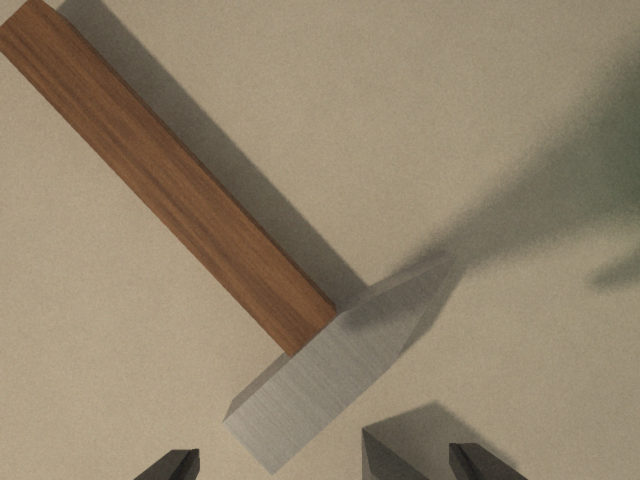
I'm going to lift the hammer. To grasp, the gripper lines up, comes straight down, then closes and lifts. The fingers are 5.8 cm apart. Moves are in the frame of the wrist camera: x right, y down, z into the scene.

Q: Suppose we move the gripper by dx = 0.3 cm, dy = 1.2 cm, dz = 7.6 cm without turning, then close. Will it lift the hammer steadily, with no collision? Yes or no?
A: No
